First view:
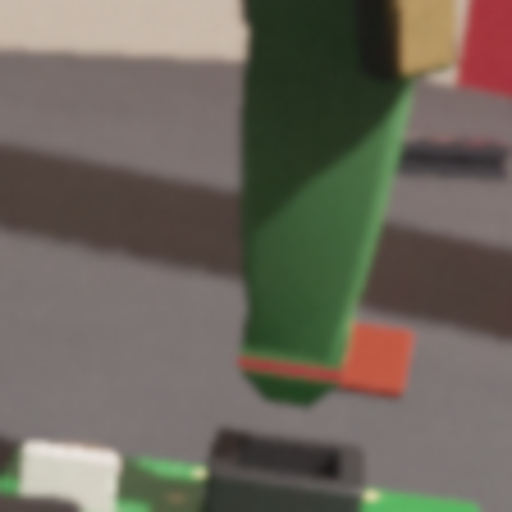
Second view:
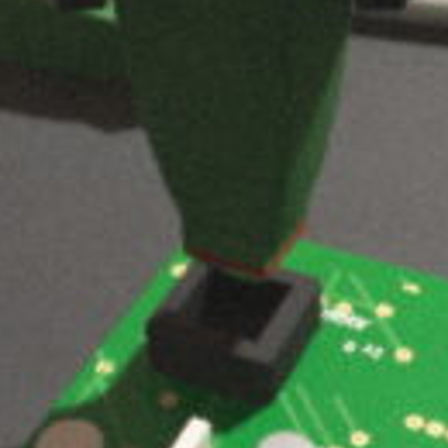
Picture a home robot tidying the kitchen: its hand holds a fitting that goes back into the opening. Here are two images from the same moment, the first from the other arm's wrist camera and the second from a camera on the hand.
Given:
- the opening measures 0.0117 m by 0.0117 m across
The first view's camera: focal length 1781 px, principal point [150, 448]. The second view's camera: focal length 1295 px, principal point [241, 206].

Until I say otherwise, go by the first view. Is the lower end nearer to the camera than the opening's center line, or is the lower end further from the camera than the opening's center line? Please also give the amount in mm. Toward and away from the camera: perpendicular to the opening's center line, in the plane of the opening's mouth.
Nearer, 2.6 mm

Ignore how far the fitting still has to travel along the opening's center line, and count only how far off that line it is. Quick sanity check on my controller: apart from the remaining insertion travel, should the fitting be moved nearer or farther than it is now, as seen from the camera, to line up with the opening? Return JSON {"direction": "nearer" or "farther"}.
{"direction": "farther"}

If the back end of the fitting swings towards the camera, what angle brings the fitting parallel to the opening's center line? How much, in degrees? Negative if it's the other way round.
0
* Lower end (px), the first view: [289, 399]
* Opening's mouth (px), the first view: [288, 457]
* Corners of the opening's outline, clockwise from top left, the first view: [239, 435], [340, 449], [339, 480], [232, 466]
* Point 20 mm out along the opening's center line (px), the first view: [311, 282]
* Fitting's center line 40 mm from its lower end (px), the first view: [339, 26]
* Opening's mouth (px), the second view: [233, 301]
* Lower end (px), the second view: [248, 265]
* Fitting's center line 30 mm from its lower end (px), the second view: [237, 55]
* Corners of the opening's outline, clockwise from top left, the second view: [213, 261], [294, 284], [256, 343], [171, 317]
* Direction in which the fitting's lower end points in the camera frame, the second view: [0.04, 0.78, 0.62]
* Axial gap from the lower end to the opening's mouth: 7.4 mm
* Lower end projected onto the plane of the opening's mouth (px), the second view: [250, 310]
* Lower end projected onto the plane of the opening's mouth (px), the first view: [280, 463]
